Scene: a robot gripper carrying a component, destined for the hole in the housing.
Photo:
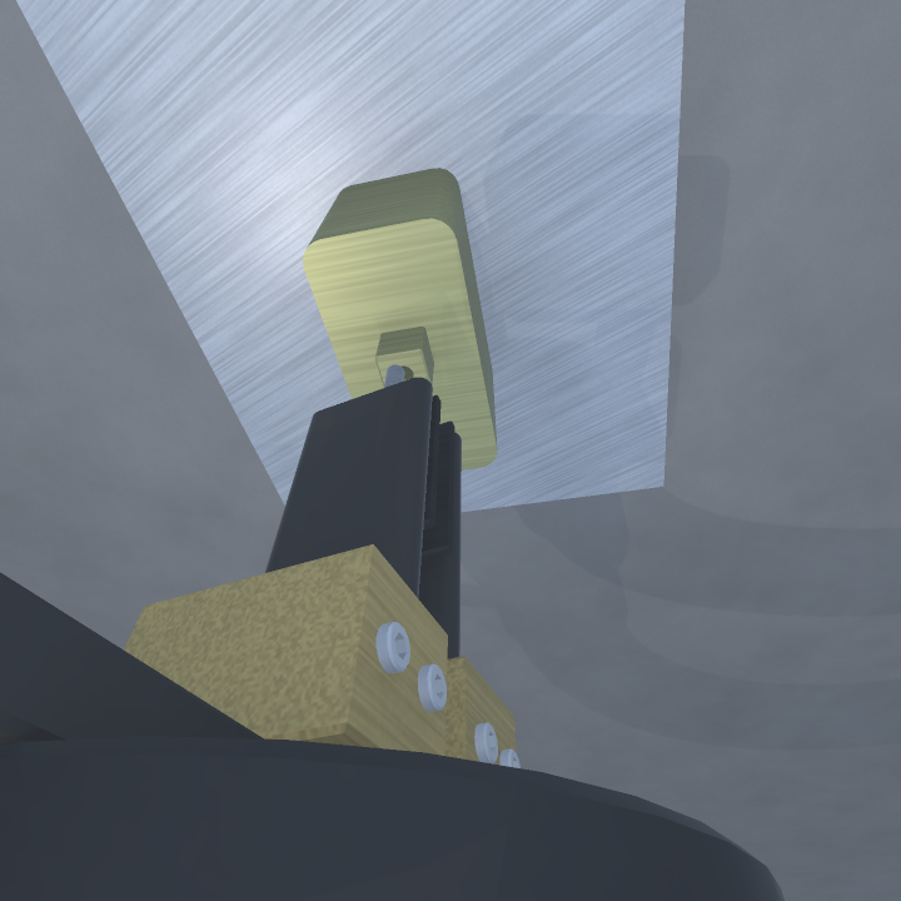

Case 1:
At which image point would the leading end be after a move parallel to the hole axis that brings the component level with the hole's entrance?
(397, 362)

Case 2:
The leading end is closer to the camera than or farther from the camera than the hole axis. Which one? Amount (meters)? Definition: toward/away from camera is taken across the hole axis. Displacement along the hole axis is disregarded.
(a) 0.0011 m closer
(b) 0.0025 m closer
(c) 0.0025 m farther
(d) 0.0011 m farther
b

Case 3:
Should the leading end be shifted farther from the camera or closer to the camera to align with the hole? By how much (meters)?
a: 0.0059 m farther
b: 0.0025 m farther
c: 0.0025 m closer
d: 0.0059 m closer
b

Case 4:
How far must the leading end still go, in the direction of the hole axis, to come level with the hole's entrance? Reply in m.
0.0035 m

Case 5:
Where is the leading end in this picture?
(395, 371)

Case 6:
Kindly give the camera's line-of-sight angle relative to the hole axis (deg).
32

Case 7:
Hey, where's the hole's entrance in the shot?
(403, 374)

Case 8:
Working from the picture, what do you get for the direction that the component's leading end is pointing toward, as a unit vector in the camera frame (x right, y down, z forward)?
[0.01, -0.68, 0.73]

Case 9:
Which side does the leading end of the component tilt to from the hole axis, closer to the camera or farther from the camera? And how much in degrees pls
3° closer

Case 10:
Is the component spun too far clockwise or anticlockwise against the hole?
anticlockwise

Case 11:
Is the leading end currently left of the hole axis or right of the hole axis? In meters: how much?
0.0017 m left

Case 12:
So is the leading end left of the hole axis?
yes
